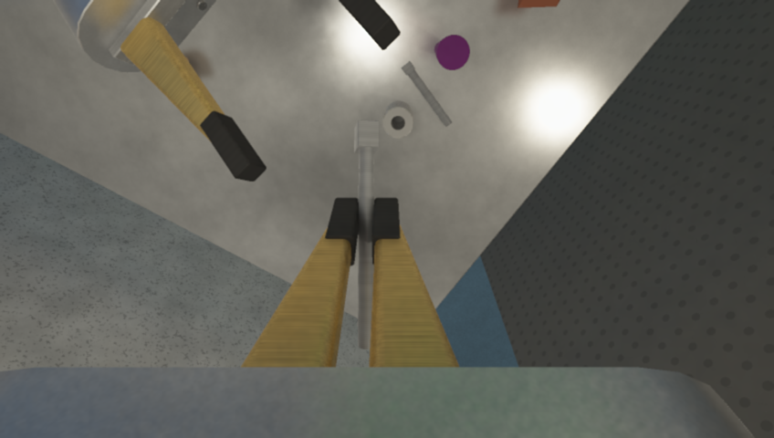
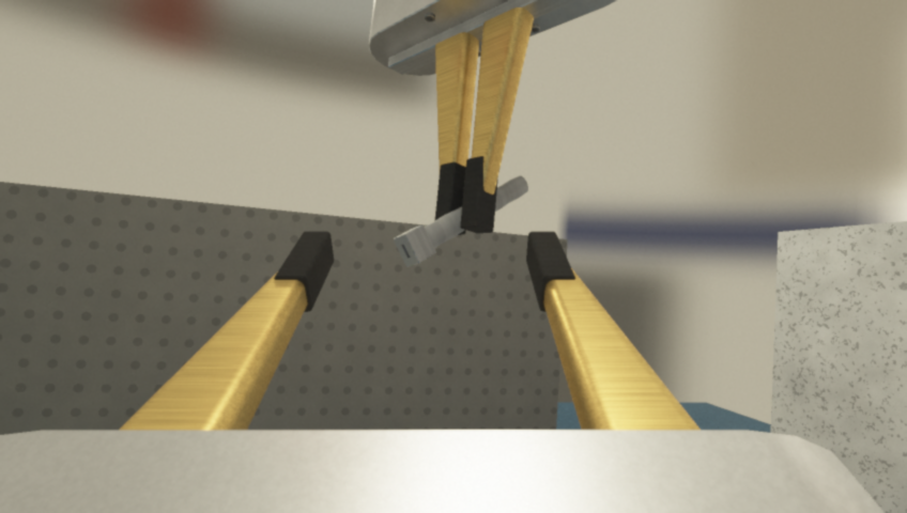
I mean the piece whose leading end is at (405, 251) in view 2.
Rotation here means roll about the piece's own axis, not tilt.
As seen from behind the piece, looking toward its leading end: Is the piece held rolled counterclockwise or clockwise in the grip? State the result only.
clockwise
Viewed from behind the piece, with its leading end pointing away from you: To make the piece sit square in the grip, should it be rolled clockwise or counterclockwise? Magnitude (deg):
11.3° counterclockwise
